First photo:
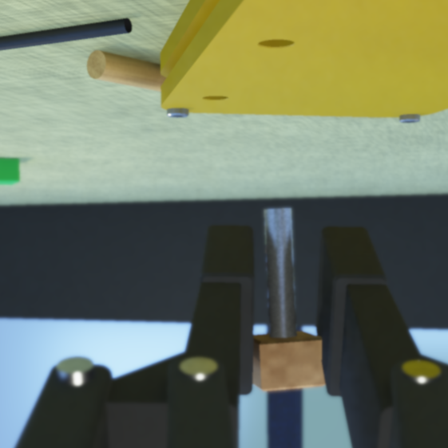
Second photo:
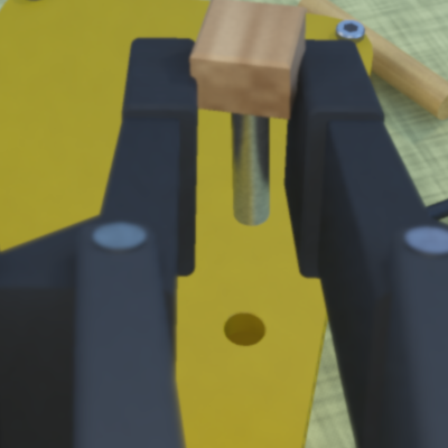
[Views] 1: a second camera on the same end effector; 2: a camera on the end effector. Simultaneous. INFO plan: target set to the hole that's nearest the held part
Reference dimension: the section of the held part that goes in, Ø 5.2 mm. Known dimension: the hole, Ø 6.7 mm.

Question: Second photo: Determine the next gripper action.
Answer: Tilt the held part's rear end 2 degrees to the right, pivoting on its tip. Move the held part 0.0032 m further from the camera. Then guide it straight in.
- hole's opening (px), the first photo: x=276, y=44
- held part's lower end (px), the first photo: x=277, y=208
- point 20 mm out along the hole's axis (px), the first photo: x=277, y=151
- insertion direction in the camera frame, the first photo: [-0.01, -1.00, -0.06]
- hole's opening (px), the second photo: x=244, y=328
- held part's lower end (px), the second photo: x=251, y=212
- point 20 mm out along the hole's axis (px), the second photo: x=247, y=246
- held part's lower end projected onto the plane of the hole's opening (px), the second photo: x=245, y=344
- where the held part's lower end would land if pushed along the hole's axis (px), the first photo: x=276, y=39
